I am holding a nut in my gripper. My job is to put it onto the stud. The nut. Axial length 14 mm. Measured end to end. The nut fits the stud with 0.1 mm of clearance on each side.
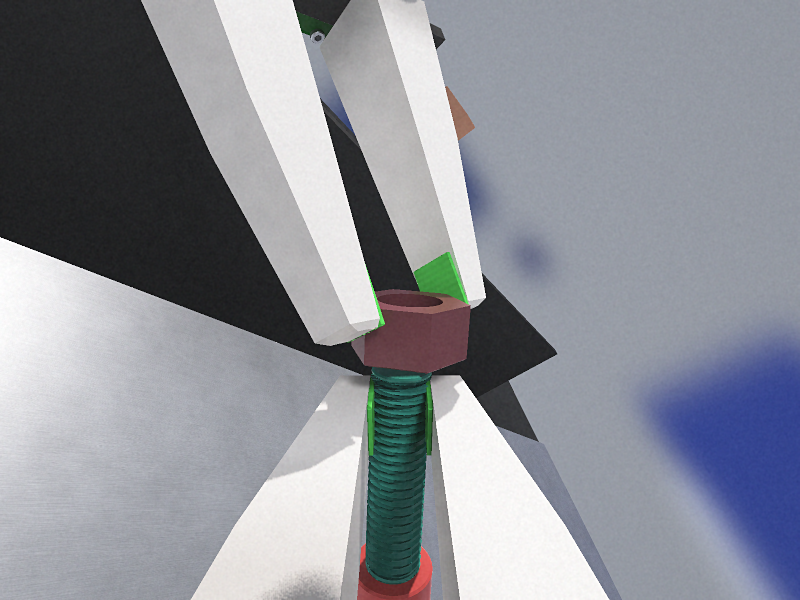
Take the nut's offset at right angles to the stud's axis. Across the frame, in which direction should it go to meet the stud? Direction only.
left
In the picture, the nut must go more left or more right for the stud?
More left
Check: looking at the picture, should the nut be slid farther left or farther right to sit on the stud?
Farther left
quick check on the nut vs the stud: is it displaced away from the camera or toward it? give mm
toward the camera, 1 mm
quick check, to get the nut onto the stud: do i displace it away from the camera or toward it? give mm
away from the camera, 1 mm
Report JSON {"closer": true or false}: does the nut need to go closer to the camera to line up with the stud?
{"closer": false}
